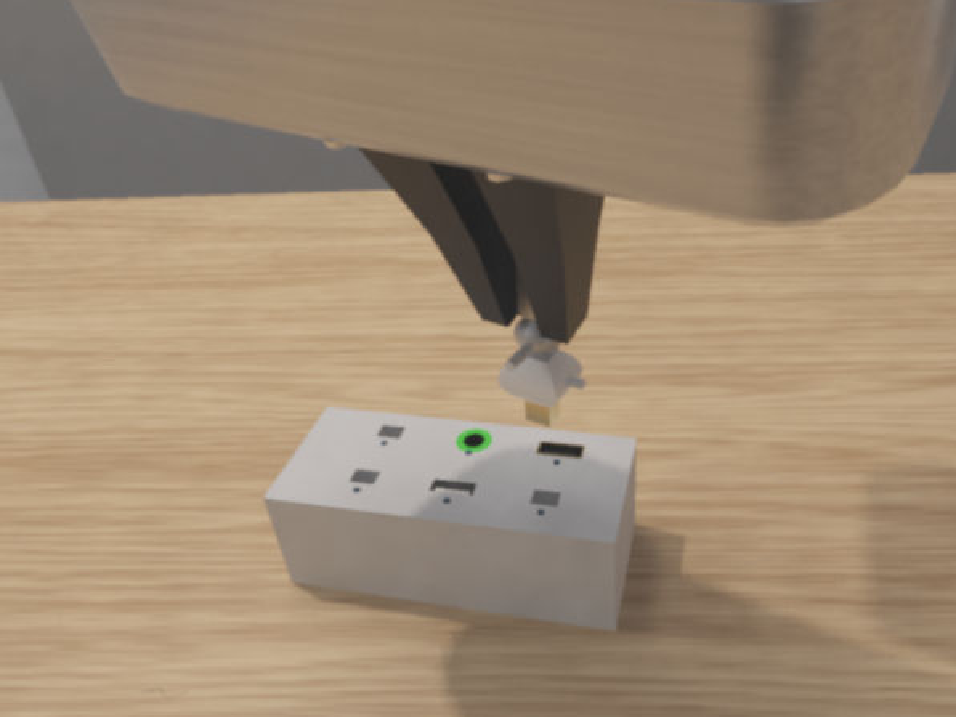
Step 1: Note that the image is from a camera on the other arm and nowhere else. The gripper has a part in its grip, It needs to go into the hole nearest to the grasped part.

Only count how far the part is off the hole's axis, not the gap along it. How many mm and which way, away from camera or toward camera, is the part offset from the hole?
3.4 mm away from the camera.
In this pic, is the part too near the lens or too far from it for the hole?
Too far
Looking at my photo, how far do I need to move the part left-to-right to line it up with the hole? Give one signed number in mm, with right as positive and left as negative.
-0.8 mm
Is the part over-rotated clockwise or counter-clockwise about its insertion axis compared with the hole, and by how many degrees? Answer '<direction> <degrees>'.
clockwise 18
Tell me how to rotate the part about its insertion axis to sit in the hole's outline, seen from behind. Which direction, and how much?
Counterclockwise, 18 degrees
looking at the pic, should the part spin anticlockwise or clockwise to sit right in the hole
anticlockwise
